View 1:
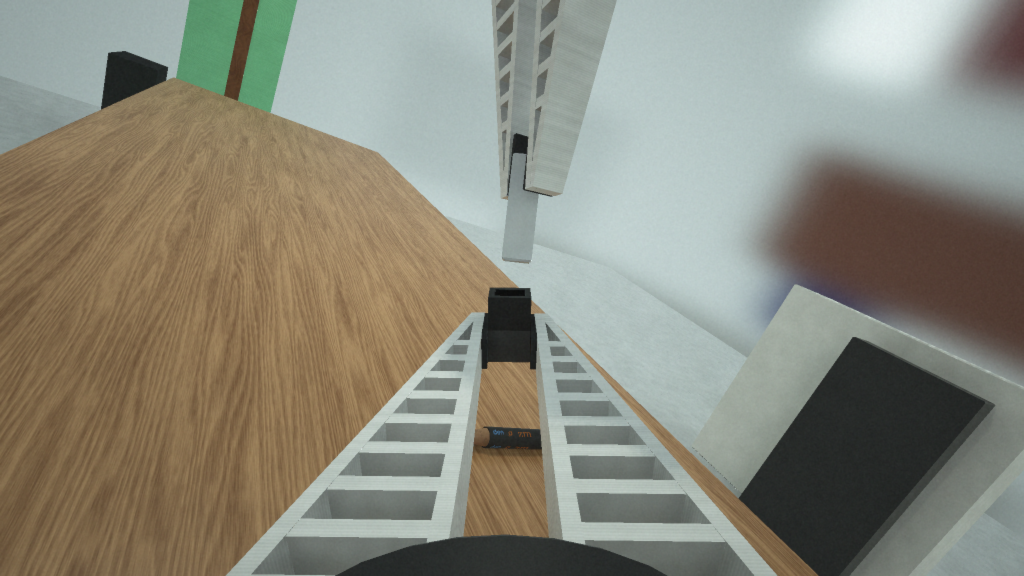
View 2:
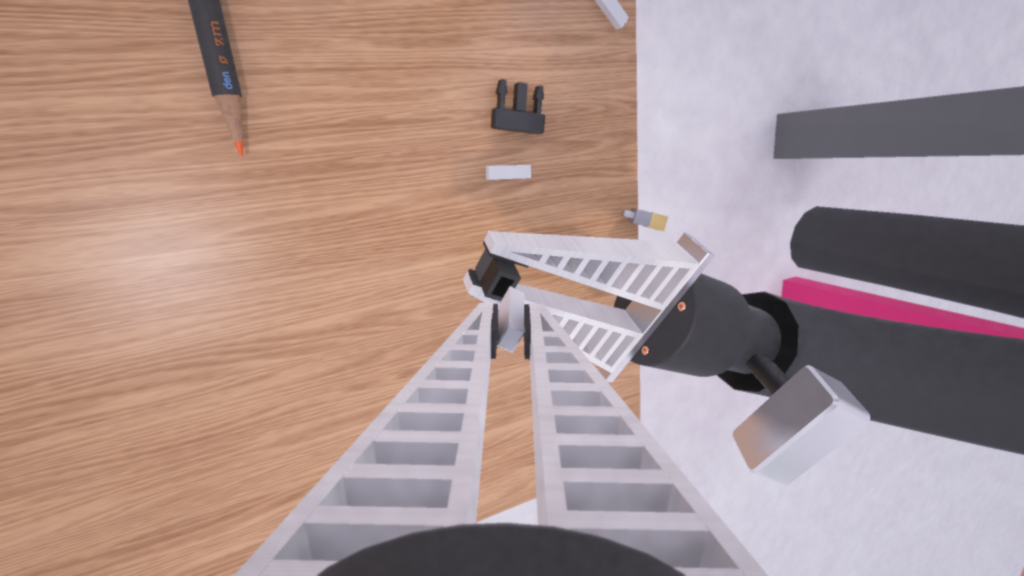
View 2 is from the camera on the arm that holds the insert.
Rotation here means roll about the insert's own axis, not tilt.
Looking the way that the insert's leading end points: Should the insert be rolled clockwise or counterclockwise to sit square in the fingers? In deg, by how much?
27.4° counterclockwise

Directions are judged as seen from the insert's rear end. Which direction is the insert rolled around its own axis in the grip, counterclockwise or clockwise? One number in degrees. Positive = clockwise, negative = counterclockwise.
27.4

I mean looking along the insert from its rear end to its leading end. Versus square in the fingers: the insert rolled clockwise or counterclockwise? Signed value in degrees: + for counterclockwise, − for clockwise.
-27.4

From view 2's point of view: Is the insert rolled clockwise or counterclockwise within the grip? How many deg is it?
27.4° clockwise
